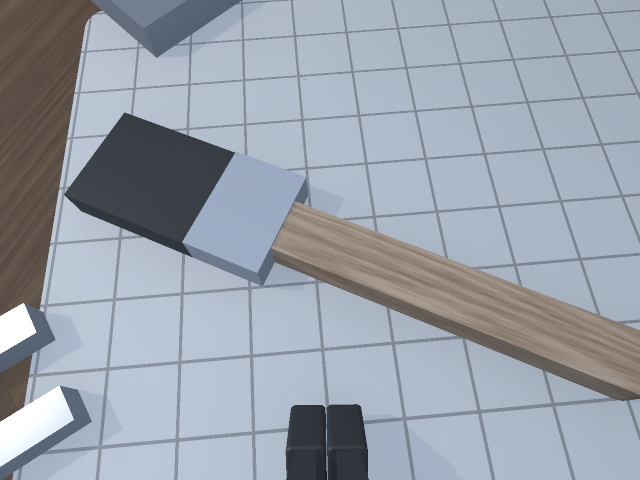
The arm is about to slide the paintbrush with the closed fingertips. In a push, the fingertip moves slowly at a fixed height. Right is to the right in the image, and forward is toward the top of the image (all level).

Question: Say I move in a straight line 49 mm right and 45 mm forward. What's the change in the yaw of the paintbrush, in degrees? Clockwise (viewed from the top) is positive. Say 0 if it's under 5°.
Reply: -15
